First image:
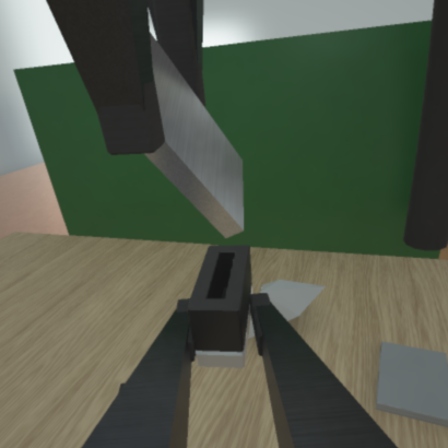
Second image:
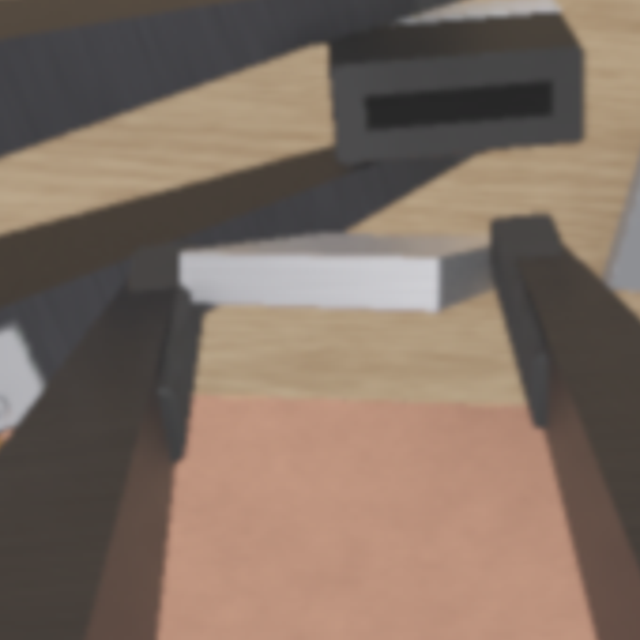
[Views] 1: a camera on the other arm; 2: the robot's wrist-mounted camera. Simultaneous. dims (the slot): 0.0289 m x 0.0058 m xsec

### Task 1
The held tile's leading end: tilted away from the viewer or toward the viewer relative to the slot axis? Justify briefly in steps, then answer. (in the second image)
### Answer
Leading end at (422, 254)
30 mm back along its center line: (345, 271)
If it were straight, that would be at (446, 387)
The difference has a component of 110.6 px toward the viewer
At about 7.58 px/mm, that's 110.6 / 7.58 = 14.6 mm
Its rear end leans asin(14.6 / 30) = 29° that way, so its leading end points away from the viewer
Final answer: away

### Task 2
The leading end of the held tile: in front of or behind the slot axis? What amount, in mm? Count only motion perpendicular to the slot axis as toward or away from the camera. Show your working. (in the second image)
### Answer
The second image: leading end at (422, 254), slot at (459, 106)
The first image: leading end at (235, 196), slot at (222, 272)
Let g be the gap along the axis, d the offset away from the second image's camera, and s the offset to the right in the second image
s ≈ -10.1 mm
In the second image it looks 17.6 mm out along the axis: 0.4 g + 0.91 d + 0.06 s = 17.6
In the first image it looks 20.3 mm out along the axis: 0.84 g - 0.02 d + 0.55 s = 20.3
Solving: g = 30.9 mm, d = 6.4 mm
Final answer: behind, 6.4 mm

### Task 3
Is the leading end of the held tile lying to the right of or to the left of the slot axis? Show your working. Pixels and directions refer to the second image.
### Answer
Leading end at (422, 254), slot at (459, 106)
Gap along the axis ≈ 31.1 mm
Pushed straight in, it lands at (404, 157)
Its miss has a component of 64.6 px to the left
Scale that way ≈ 6.39 px/mm
Offset = 64.6 / 6.39 = 10.1 mm
Final answer: left

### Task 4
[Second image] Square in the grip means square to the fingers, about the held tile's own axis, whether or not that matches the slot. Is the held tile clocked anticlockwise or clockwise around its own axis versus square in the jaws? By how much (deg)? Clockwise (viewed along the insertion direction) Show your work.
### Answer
Across its leading end, its midline runs from (422, 234) to (422, 274)
Square in the fingers, that would run from (420, 235) to (424, 274)
So it's rolled about 5° clockwise
Final answer: clockwise, 5 degrees

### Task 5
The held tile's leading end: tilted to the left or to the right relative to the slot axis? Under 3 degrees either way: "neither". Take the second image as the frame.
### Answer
right
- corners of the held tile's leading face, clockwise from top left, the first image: (227, 168), (242, 160), (244, 231), (226, 238)
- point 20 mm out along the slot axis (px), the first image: (216, 220)
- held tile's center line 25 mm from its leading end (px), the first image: (176, 125)
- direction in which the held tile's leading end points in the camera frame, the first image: [0.53, 0.51, 0.68]
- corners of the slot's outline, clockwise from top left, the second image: (365, 97), (551, 81), (551, 116), (367, 131)
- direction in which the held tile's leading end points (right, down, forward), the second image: [0.32, 0.02, 0.95]
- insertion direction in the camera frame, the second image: [-0.06, -0.42, 0.91]
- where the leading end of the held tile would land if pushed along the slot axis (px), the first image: (242, 288)

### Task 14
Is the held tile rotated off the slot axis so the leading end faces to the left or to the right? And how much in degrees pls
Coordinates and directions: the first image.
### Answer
right, 29 degrees

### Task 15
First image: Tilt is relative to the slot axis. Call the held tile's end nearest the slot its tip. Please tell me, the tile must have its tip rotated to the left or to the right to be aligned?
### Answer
To the left.
